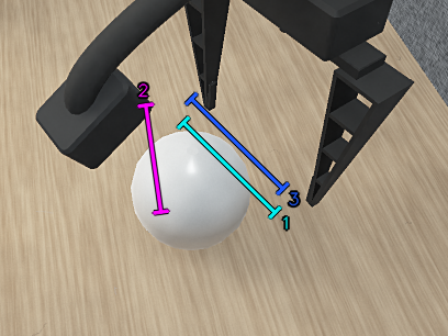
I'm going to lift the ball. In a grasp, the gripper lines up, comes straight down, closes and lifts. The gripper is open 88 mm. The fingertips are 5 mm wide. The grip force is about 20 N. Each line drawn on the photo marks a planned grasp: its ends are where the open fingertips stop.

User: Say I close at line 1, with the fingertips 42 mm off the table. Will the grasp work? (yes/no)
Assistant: no
